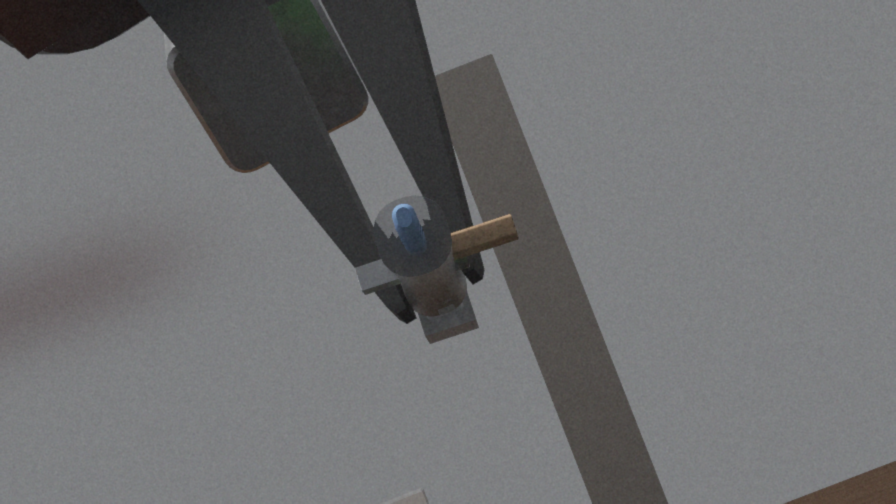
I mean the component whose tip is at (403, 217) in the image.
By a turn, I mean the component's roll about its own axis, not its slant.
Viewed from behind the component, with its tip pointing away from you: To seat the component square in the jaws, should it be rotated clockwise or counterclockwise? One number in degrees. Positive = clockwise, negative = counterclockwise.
+11
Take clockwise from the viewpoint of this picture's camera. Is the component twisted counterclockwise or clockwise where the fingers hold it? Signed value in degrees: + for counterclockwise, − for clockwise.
-11
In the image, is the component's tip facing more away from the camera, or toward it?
Toward
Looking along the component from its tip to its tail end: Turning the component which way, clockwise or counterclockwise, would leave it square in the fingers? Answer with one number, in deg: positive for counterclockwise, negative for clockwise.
+11
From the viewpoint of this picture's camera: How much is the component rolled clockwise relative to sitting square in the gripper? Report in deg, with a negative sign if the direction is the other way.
+11
